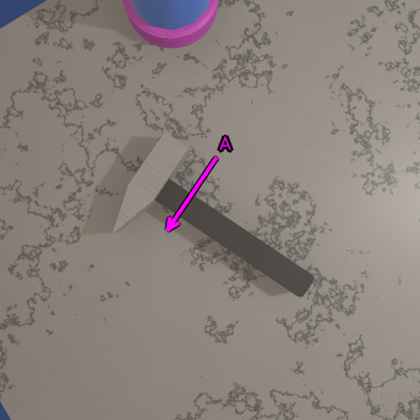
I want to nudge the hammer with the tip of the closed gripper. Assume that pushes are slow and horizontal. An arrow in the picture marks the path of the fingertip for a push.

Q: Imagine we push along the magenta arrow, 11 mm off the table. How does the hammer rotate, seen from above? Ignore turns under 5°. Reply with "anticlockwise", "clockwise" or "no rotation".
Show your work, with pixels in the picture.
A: The push goes from (215, 158) to (168, 229).
In the picture, it goes mostly down.
The center of mass is at (160, 184).
The push's line passes right of the center of mass.
Pushing down, right of the center of mass, turns it clockwise.
Answer: clockwise
